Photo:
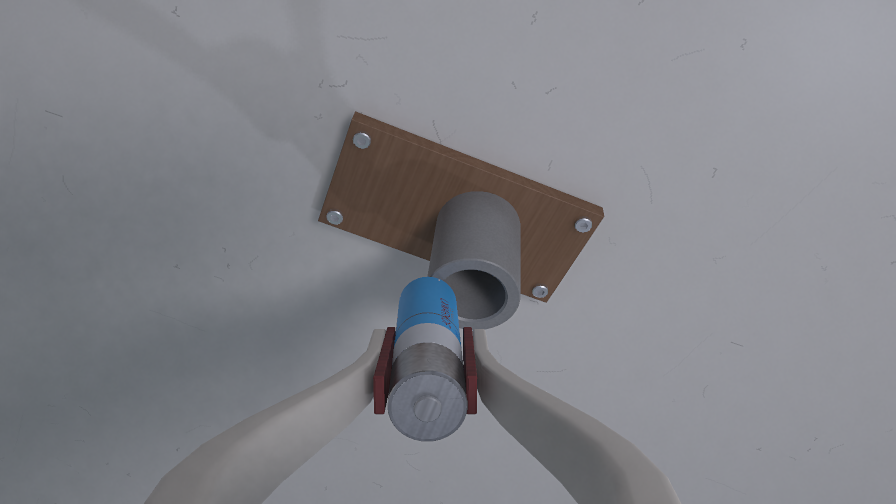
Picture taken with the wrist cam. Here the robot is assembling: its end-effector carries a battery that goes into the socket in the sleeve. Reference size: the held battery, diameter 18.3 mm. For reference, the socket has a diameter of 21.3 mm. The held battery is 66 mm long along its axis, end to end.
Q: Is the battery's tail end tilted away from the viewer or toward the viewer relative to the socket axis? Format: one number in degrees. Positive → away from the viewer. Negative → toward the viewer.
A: -21
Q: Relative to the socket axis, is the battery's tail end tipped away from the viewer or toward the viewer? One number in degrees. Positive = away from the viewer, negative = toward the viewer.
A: -21
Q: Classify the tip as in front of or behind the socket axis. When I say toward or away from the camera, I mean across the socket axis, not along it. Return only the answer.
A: behind
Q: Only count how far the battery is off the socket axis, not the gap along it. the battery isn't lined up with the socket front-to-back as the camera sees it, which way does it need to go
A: forward, toward the camera
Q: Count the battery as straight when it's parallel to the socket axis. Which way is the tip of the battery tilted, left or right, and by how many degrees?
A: Left, 4 degrees
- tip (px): [427, 303]
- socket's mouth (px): [472, 296]
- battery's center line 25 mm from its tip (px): [427, 335]
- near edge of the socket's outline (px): [476, 271]
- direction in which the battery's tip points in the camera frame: [-0.03, -0.29, 0.96]
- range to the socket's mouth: 21.8 cm
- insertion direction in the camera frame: [0.08, -0.61, 0.79]
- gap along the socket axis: 3.2 mm
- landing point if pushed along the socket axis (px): [428, 296]
